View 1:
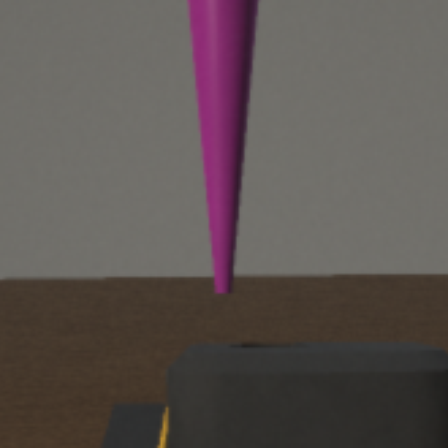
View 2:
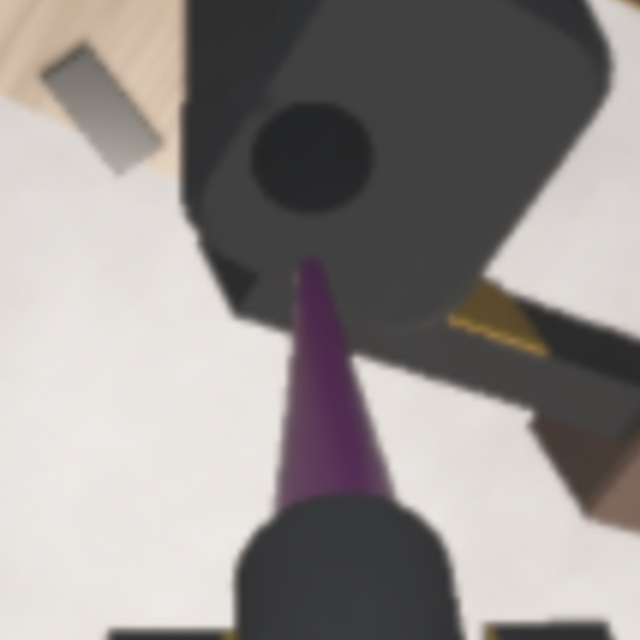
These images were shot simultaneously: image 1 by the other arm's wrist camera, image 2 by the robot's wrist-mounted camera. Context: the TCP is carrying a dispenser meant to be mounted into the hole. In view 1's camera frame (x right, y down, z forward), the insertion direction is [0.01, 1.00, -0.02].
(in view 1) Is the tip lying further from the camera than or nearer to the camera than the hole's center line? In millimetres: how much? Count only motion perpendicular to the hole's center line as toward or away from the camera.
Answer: 3.6 mm nearer
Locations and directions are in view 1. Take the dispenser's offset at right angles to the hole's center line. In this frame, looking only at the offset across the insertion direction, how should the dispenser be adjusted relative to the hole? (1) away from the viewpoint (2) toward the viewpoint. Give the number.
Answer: 1
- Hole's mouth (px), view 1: (269, 345)
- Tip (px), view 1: (223, 293)
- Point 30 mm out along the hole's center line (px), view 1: (267, 146)
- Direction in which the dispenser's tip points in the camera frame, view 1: [0.01, 1.00, -0.01]
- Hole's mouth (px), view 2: (312, 158)
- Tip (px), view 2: (310, 267)
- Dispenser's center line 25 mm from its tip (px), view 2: (325, 409)
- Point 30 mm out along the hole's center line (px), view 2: (330, 313)
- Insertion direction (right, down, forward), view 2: [-0.02, -0.48, 0.88]
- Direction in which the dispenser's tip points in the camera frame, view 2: [-0.02, -0.48, 0.88]
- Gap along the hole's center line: 7.8 mm
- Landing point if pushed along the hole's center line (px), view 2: (306, 229)
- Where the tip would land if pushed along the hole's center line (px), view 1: (224, 346)
